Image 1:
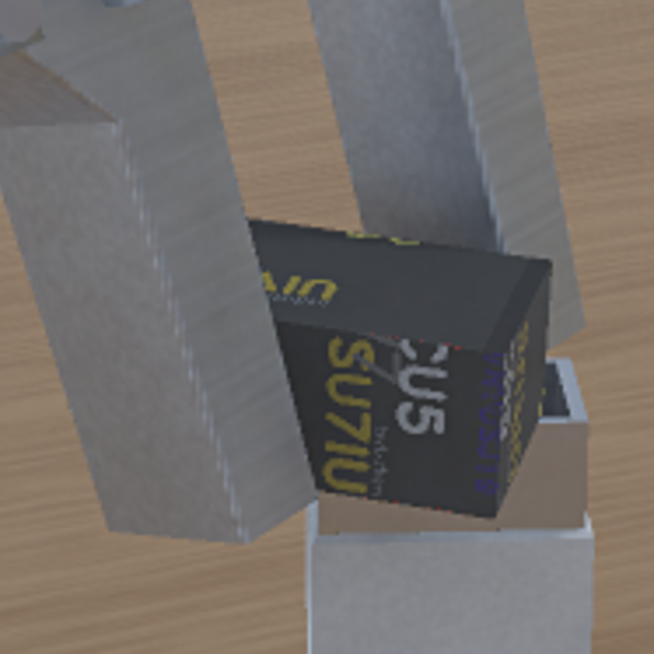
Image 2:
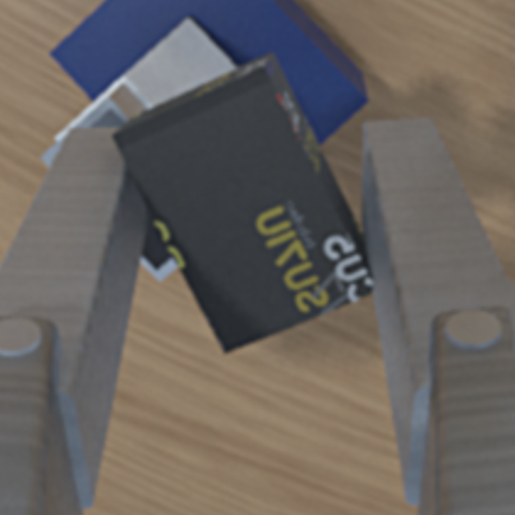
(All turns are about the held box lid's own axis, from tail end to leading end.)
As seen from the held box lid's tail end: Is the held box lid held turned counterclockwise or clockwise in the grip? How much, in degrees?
counterclockwise, 24°

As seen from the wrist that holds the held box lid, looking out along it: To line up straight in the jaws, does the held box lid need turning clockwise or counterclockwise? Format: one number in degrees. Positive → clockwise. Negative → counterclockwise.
24

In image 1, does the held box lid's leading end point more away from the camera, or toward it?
away

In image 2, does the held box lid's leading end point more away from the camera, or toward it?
away

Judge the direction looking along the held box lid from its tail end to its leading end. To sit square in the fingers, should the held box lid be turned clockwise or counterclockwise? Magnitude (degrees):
clockwise, 24°
